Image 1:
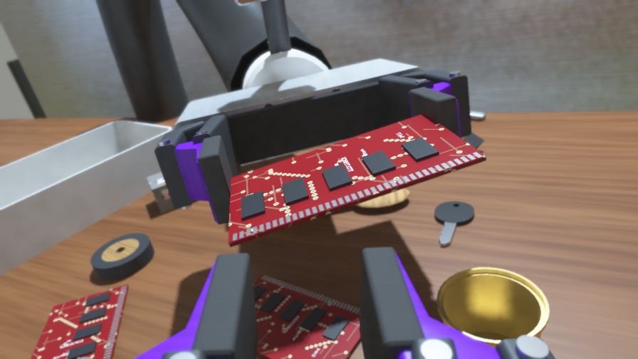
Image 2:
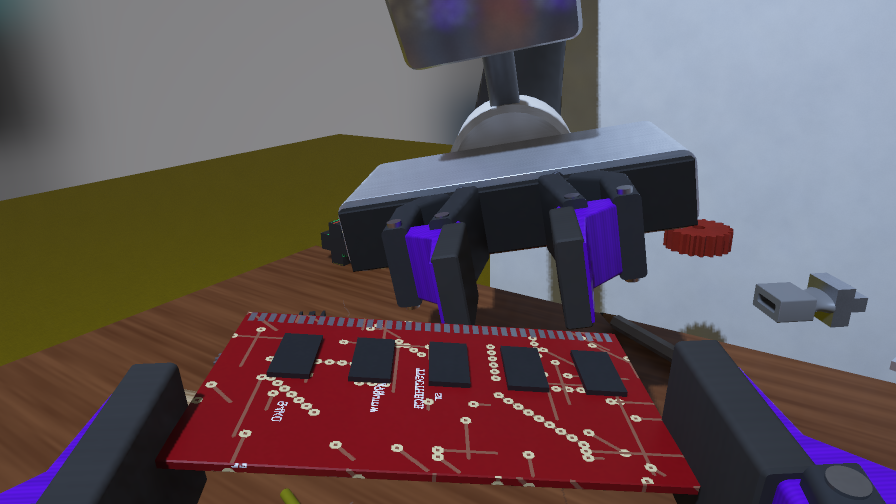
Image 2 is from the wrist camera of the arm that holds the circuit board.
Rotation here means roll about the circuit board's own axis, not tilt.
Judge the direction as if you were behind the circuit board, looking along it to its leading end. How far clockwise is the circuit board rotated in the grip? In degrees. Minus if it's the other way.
5.7
